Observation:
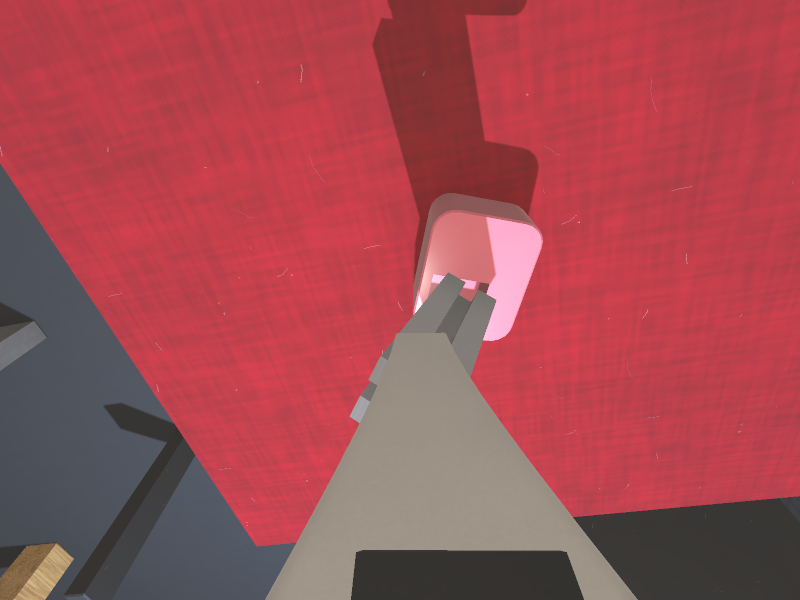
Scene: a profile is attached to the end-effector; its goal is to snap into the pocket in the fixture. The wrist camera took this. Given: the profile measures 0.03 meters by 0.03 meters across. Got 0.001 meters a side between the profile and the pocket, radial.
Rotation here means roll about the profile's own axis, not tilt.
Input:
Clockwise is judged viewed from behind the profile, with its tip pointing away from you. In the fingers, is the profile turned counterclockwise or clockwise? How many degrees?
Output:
Clockwise, 24°
